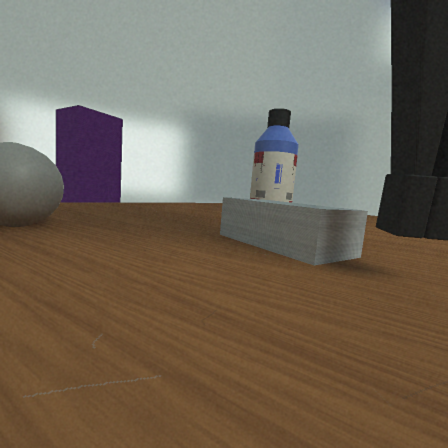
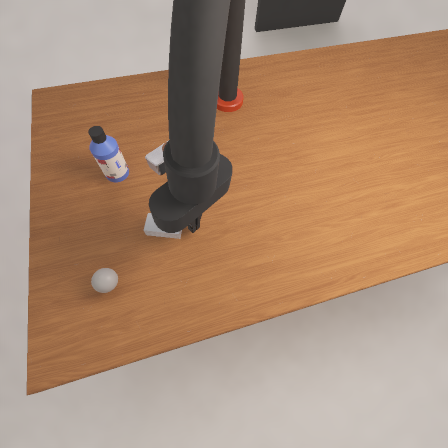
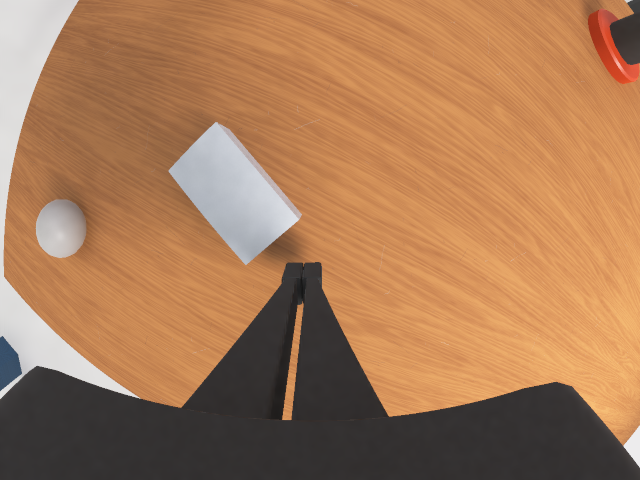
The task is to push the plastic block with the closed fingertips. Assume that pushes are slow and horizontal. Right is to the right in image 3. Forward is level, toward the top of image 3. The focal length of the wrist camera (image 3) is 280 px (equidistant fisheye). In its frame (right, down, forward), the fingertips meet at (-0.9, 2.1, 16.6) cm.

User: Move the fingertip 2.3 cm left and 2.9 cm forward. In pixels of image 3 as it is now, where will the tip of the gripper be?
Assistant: (263, 226)

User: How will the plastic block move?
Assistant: It slides along with almost no turn.

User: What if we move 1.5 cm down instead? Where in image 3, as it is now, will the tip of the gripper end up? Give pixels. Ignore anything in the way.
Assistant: (305, 267)

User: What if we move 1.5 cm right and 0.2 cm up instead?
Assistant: (329, 276)
